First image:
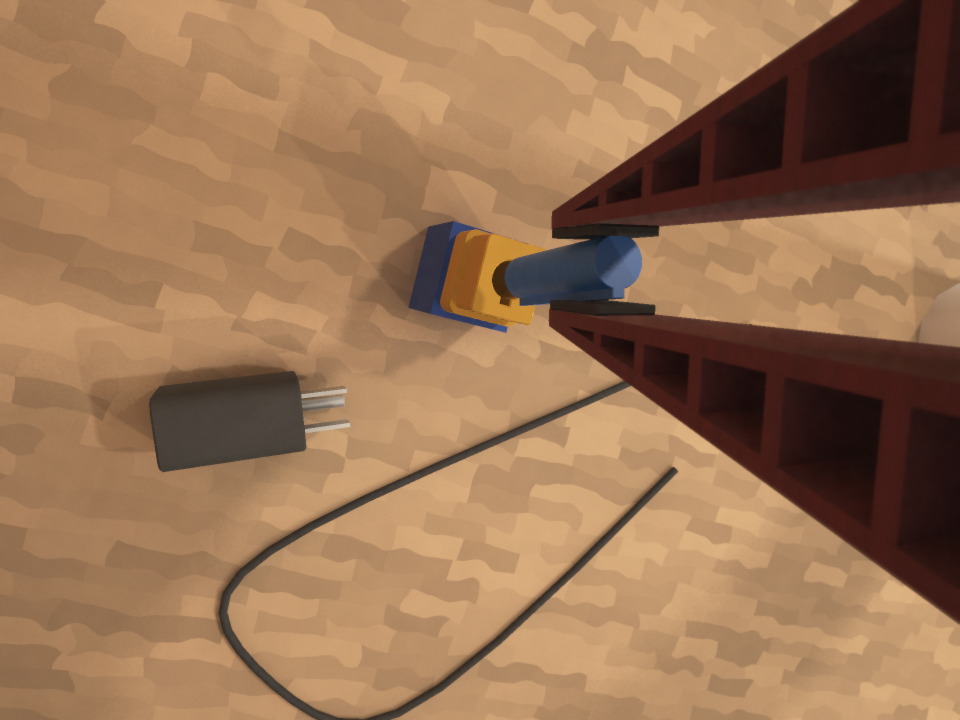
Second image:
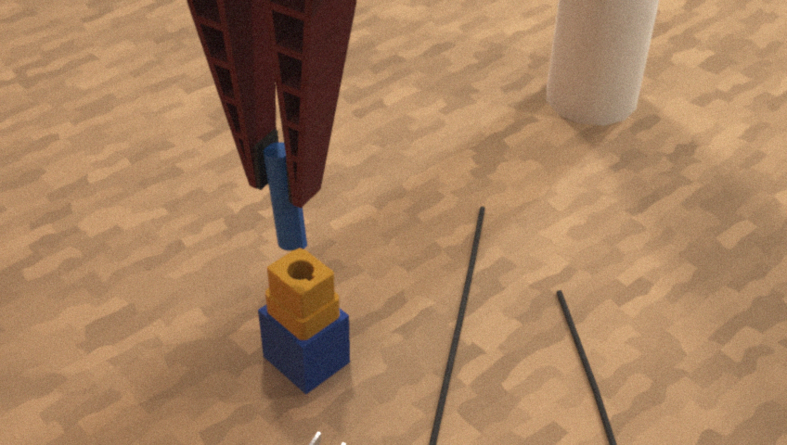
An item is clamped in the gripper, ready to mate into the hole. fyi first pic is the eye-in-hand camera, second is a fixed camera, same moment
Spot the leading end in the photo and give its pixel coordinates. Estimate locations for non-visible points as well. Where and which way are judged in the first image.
(523, 277)
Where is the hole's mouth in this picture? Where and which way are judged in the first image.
(510, 280)
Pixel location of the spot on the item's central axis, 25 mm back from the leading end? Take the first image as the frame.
(564, 270)
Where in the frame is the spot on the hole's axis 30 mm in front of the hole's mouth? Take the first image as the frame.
(550, 282)
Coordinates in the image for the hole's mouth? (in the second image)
(300, 269)
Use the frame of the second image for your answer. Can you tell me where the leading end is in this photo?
(291, 242)
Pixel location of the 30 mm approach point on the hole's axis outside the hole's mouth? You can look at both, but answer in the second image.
(297, 222)
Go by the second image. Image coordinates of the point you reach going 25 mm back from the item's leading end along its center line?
(284, 198)
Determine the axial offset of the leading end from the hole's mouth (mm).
20 mm
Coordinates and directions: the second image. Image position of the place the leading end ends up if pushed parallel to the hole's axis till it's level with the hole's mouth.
(293, 273)
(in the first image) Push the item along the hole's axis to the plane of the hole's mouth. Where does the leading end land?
(499, 276)
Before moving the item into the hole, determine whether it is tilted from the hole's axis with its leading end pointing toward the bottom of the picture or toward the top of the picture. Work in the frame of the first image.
down
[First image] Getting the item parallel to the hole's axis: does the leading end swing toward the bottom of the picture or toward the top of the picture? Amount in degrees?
up, 5°
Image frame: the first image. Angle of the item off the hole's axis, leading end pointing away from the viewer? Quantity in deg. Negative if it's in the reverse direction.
-1
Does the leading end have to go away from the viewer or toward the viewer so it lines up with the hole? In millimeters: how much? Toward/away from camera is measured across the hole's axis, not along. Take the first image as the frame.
away, 4 mm
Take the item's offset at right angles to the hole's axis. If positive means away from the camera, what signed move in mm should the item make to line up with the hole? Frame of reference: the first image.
+4 mm
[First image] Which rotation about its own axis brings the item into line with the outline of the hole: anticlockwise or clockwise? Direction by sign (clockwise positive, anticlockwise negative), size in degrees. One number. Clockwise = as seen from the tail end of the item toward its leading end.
14
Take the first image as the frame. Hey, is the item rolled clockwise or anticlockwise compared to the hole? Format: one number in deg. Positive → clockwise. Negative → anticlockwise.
-14
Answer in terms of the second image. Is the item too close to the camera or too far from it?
Too close
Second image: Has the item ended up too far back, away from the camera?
No
